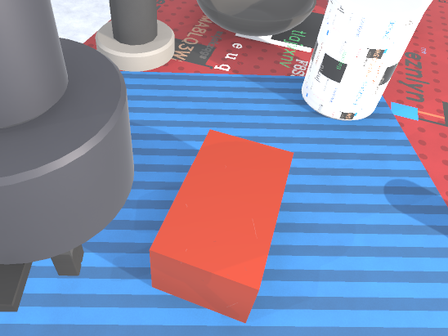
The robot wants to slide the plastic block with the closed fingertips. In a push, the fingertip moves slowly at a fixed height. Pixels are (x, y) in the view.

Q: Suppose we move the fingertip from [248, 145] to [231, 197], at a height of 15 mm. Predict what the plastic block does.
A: It slides along with almost no turn.

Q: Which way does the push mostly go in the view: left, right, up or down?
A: down
